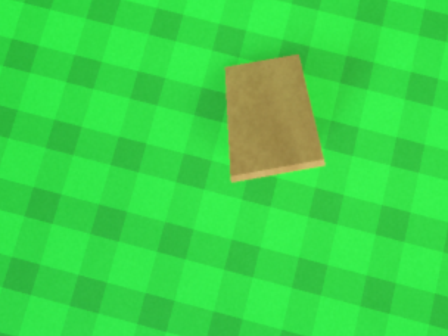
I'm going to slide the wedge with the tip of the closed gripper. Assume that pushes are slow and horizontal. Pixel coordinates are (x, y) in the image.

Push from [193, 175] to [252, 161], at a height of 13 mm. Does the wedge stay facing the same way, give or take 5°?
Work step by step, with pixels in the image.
In the image, it goes mostly right.
The center of mass is at [272, 125].
The push's line passes below the center of mass.
Pushing right, below the center of mass, turns it counterclockwise.
Answer: No
